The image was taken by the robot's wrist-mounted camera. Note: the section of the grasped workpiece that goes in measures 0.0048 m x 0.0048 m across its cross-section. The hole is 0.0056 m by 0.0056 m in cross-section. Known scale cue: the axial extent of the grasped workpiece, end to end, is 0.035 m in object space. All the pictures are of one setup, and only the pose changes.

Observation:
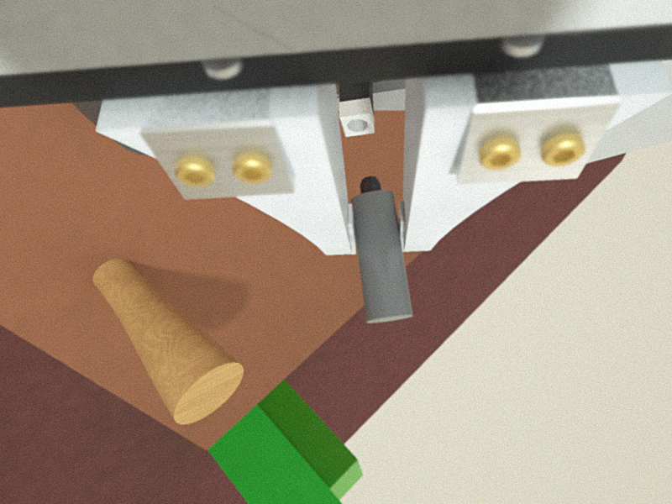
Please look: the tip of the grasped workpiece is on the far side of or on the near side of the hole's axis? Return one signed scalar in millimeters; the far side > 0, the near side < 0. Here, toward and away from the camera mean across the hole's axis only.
-8
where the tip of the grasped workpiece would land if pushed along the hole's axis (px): [366, 107]
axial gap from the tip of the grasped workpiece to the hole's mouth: 22 mm

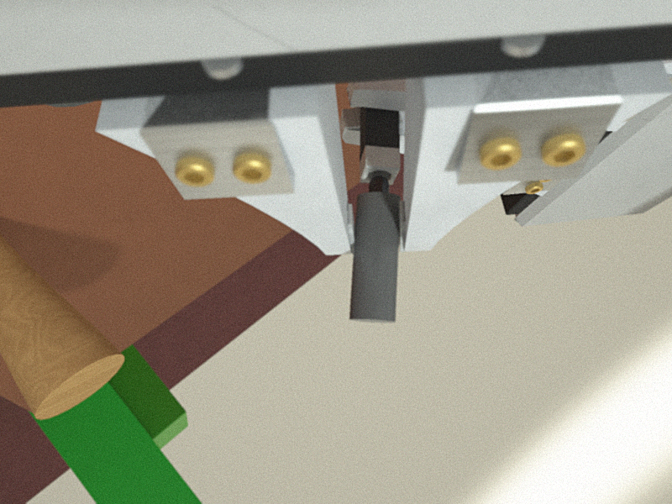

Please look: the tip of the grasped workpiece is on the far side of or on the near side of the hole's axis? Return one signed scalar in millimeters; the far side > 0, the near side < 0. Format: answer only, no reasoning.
0
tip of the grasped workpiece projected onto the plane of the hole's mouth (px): [379, 175]
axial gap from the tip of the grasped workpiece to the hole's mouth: 1 mm

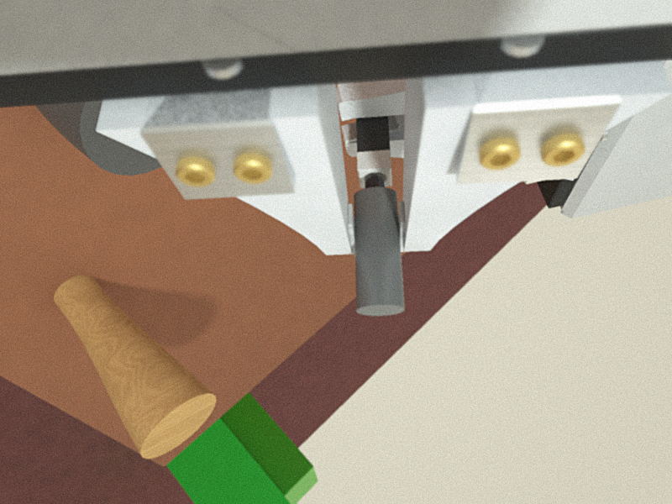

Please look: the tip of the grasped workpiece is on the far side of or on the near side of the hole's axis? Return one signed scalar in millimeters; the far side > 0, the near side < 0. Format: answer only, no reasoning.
-3
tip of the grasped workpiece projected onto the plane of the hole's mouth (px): [374, 173]
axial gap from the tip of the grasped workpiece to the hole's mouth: 2 mm

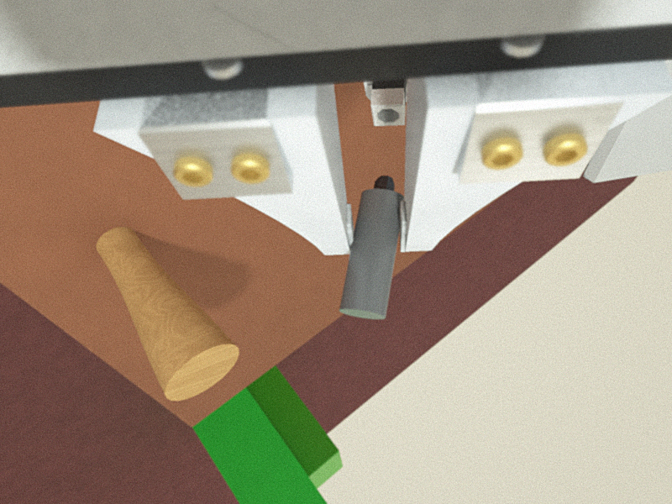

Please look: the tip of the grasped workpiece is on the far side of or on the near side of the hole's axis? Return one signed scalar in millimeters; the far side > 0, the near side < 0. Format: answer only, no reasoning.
-2
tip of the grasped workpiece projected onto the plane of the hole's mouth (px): [389, 112]
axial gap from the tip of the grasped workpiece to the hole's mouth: 21 mm

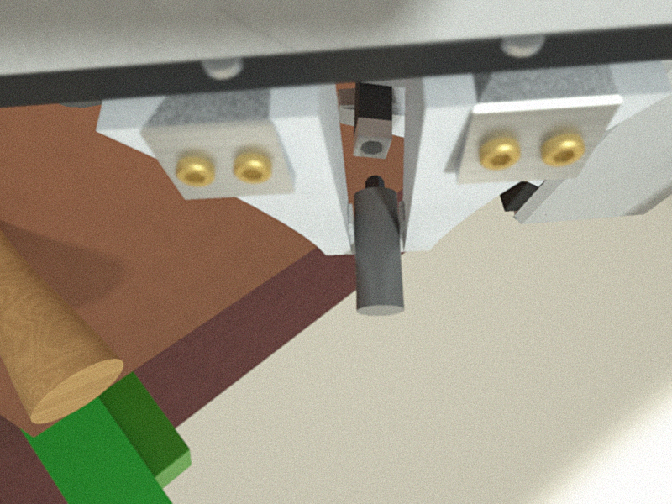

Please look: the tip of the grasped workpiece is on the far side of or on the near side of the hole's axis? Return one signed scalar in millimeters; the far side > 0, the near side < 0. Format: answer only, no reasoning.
+4
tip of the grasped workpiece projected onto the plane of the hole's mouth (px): [374, 157]
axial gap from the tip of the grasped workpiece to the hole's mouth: 6 mm

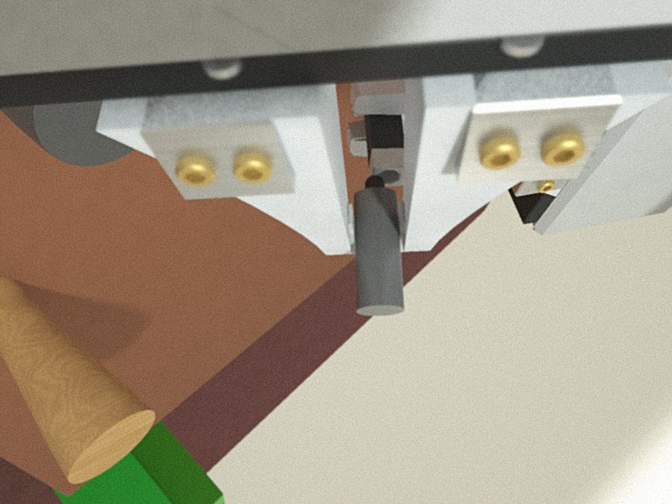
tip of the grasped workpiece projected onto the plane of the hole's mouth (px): [374, 178]
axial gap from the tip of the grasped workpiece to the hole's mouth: 0 mm

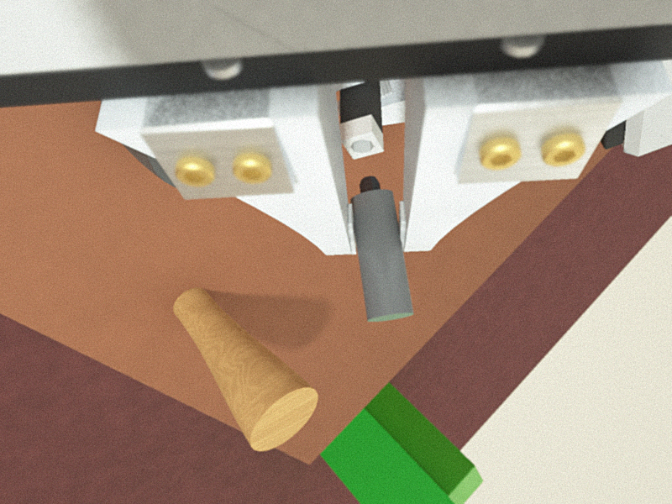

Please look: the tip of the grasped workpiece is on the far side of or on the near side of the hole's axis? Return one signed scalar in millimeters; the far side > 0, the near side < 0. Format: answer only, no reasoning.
+1
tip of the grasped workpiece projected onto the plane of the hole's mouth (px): [367, 149]
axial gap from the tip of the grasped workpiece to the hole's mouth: 9 mm

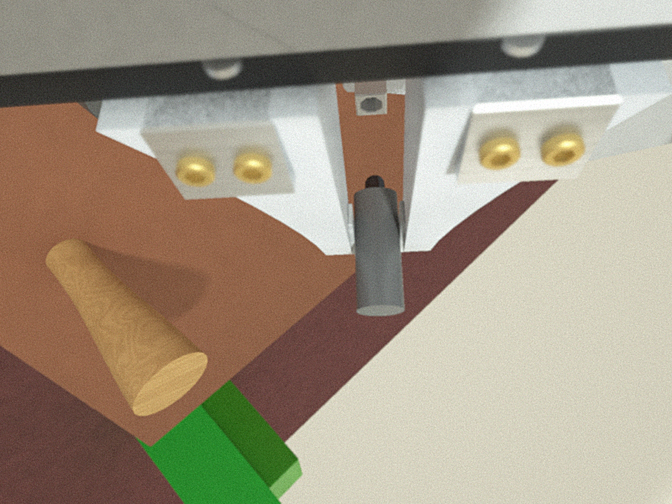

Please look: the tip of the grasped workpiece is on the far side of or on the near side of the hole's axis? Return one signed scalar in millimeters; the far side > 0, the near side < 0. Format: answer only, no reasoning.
0
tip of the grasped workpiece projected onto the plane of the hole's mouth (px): [371, 105]
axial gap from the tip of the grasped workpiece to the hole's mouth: 24 mm
